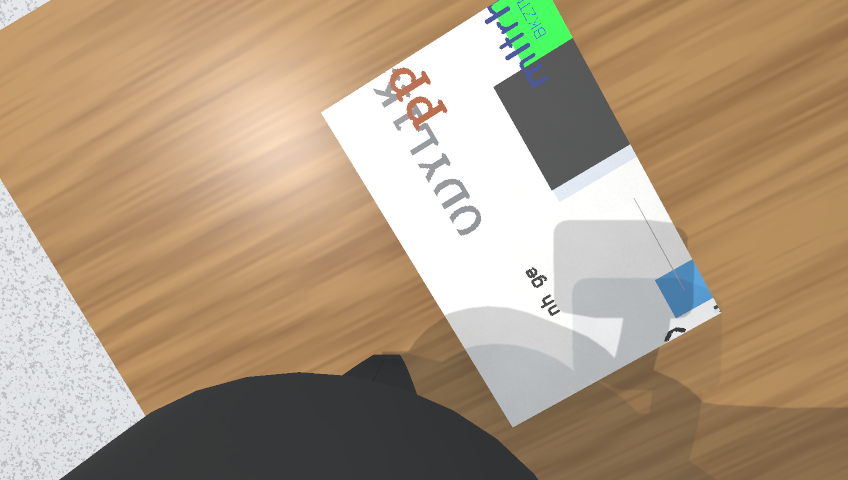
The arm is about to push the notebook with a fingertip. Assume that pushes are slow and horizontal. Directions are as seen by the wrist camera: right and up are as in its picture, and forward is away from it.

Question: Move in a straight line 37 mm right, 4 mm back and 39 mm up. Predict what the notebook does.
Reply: It slides along with almost no turn.

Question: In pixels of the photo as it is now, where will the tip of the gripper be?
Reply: (481, 264)

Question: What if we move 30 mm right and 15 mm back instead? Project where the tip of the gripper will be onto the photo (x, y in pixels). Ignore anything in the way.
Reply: (467, 377)
